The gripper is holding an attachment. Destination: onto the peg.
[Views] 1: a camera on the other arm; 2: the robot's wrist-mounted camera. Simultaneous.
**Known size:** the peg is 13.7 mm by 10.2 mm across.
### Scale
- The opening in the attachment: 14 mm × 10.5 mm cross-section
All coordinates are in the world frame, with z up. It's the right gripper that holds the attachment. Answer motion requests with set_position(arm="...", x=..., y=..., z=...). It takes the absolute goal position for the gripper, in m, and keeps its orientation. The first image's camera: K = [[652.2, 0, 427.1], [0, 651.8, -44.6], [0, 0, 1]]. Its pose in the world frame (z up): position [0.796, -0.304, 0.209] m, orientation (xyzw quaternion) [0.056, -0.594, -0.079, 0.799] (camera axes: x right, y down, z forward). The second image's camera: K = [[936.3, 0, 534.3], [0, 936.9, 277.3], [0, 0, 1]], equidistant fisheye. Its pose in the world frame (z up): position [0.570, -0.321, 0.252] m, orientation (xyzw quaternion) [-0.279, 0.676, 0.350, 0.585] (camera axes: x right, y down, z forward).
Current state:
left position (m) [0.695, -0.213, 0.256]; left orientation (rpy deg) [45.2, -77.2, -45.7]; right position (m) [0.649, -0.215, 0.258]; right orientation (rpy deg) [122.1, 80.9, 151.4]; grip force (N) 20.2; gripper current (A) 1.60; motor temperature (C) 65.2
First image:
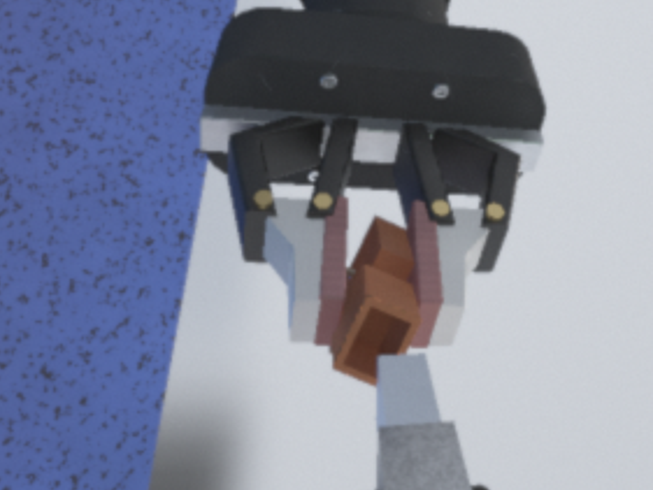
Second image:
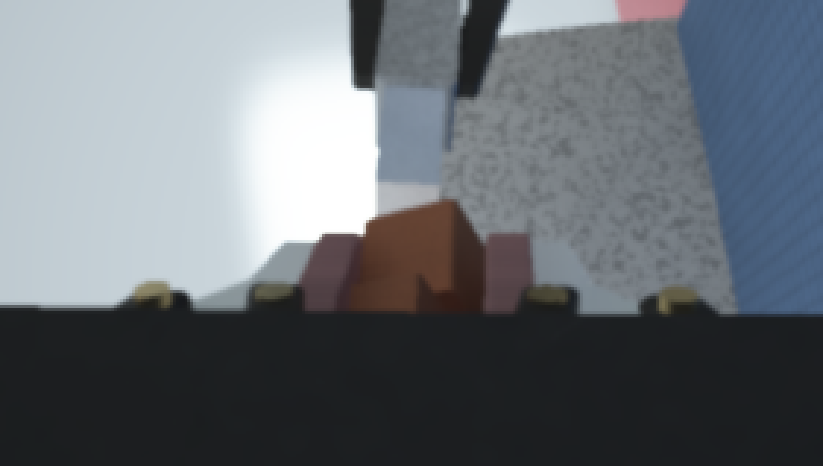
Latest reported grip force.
20.2 N
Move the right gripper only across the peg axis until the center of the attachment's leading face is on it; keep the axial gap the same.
set_position(arm="right", x=0.650, y=-0.212, z=0.263)
